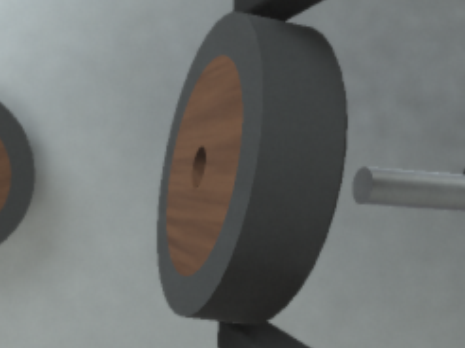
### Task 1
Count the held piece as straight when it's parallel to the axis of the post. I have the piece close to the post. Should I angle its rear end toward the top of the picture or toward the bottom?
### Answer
Bottom
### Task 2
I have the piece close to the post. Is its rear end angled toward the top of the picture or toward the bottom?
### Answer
Top
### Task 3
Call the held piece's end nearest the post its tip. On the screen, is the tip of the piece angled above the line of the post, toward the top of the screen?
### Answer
No
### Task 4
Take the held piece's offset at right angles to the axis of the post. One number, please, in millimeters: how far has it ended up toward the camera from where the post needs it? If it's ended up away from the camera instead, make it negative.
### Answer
-3 mm
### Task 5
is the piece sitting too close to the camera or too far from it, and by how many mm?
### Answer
too far from the camera, 3 mm
